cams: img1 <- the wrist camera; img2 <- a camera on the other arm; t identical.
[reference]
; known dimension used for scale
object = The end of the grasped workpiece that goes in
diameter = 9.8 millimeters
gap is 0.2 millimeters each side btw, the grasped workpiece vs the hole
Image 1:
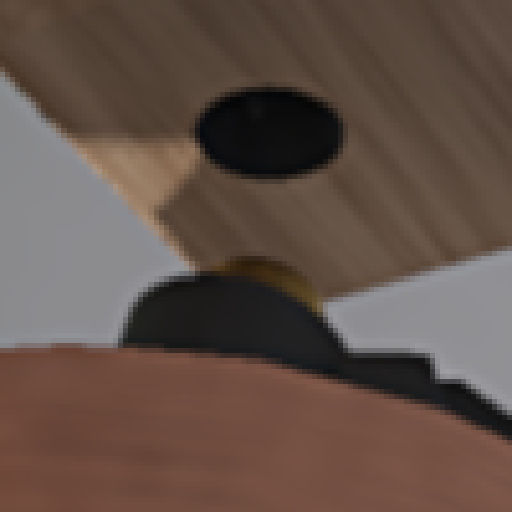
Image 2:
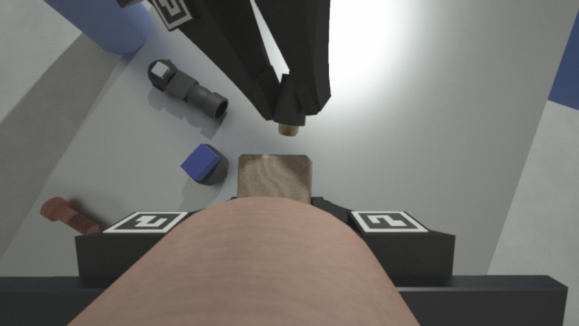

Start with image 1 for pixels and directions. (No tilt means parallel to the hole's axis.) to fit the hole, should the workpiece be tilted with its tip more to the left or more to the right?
left

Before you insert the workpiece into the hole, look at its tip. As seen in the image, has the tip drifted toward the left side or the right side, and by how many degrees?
The right side, 15 degrees

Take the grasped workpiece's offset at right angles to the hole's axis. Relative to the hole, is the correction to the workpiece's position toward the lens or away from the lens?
Toward the lens

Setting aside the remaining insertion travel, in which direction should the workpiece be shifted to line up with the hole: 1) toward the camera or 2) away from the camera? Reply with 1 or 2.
1

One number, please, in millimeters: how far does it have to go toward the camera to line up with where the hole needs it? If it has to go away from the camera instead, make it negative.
+3.7 mm

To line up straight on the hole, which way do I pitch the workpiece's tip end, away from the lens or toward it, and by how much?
Toward the lens, 9°

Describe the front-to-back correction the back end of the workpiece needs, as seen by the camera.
Leaning away from the camera
